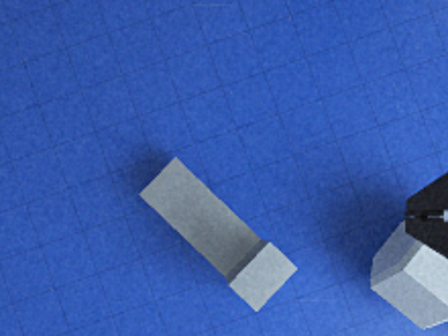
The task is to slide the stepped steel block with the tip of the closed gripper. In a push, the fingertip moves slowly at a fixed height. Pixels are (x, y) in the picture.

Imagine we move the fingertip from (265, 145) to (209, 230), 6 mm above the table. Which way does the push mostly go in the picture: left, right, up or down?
down

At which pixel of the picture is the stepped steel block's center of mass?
(227, 243)

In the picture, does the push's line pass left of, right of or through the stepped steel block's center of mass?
Left of it

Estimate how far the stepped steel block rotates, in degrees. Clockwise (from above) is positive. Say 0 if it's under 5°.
-31
